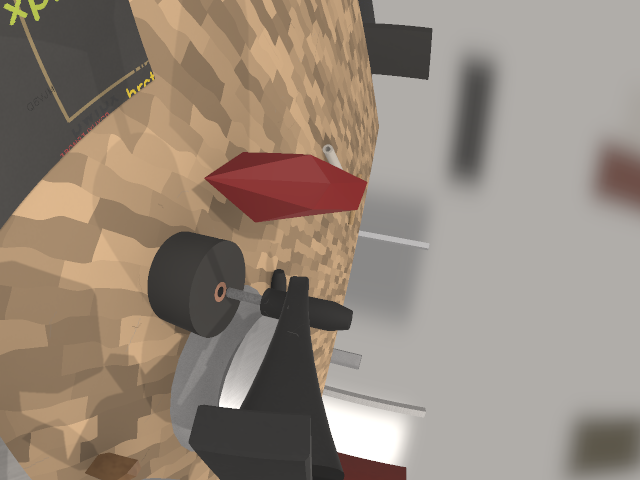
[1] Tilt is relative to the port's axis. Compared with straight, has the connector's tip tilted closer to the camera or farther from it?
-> Farther from the camera.
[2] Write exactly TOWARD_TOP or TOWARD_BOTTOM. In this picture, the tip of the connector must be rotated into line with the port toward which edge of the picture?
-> TOWARD_TOP
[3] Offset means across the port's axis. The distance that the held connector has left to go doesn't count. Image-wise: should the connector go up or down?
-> Down
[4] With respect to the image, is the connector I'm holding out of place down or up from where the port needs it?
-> up
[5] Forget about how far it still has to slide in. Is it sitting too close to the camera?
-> No
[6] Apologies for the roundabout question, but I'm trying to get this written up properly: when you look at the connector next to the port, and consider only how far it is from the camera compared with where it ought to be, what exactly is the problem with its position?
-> It's too far from the camera
